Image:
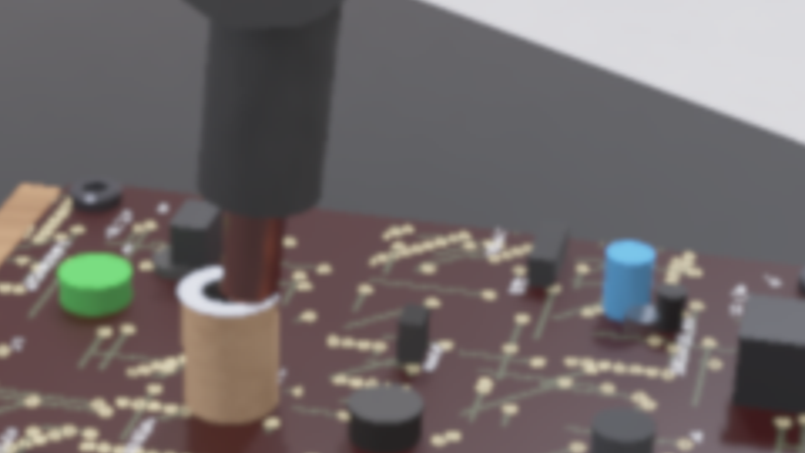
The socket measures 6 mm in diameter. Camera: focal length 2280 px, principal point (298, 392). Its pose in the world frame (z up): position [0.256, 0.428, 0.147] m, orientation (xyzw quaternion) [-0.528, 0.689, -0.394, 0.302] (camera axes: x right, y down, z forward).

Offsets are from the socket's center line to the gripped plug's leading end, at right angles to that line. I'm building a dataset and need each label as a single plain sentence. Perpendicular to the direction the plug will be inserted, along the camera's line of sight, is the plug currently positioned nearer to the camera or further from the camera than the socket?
It is positioned nearer to the camera.
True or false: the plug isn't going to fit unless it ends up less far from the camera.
False
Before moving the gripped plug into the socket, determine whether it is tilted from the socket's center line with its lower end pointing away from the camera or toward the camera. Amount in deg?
Away, 1.9°
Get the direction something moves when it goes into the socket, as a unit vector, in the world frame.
[0.00, 0.00, -1.00]
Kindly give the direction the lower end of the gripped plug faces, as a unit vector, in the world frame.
[0.05, 0.08, -1.00]
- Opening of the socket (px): (229, 290)
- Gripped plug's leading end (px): (248, 296)
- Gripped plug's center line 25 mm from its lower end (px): (272, 42)
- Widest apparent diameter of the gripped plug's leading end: 42 px
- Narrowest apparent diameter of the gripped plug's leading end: 21 px
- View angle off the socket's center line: 62.1°
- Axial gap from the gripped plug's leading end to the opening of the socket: 4.5 mm
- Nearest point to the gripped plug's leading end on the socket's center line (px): (229, 248)
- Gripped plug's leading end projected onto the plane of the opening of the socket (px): (249, 339)
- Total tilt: 5.6°
